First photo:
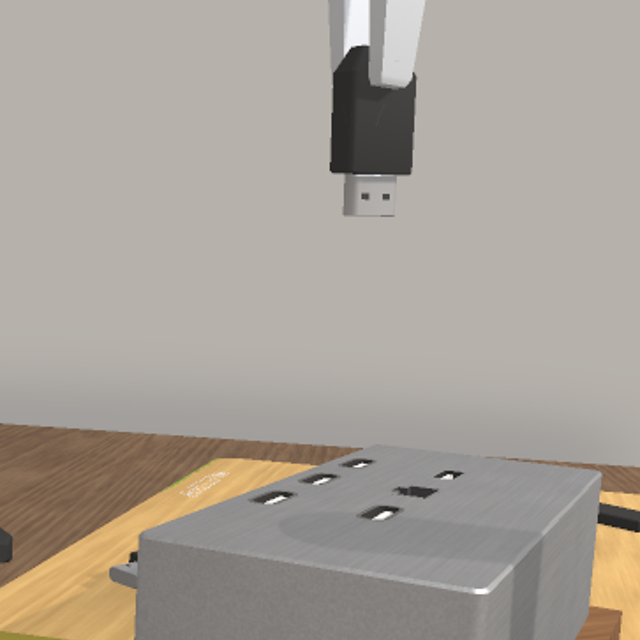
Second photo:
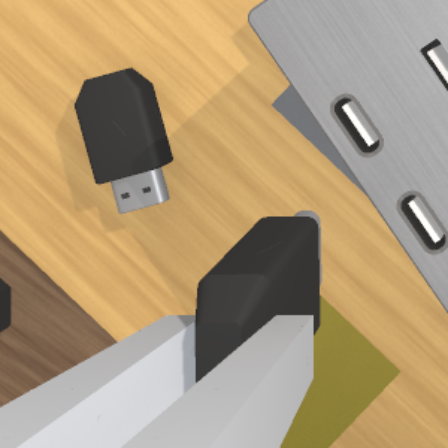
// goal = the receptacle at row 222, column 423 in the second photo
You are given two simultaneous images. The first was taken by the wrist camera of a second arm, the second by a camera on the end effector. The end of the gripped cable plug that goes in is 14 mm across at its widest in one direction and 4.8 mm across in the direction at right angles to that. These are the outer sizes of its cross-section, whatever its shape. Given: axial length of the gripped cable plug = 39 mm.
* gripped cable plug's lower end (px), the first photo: x=369, y=216
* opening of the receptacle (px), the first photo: x=319, y=478
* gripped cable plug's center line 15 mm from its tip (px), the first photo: x=371, y=152
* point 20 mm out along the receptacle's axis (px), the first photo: x=324, y=395
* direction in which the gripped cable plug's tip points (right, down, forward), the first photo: [-0.03, 0.98, 0.21]
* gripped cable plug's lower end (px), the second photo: x=307, y=250
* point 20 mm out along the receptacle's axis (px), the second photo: x=402, y=249
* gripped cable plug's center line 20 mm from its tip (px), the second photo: x=267, y=302
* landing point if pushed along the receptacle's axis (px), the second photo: x=400, y=164
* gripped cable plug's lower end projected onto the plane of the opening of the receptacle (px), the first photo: x=352, y=471

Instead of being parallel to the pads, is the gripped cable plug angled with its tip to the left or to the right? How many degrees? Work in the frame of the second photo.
left, 2.8 degrees

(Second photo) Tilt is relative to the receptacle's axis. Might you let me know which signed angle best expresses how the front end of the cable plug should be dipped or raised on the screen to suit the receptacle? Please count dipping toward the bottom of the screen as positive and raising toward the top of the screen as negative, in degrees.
+3.7°

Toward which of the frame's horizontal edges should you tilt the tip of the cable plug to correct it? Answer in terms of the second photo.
Toward the bottom edge

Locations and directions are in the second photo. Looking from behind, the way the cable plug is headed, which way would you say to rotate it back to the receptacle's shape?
Counterclockwise.

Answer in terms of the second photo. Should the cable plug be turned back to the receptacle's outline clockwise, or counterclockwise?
counterclockwise

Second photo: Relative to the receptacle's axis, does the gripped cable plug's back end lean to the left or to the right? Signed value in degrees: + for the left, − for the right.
-2.8

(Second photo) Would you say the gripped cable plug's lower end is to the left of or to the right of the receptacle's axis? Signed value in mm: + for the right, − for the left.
-5

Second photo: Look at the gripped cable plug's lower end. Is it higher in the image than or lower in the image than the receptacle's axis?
higher

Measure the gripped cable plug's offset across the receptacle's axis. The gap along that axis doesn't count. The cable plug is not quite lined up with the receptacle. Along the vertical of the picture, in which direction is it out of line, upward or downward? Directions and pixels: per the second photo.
Upward
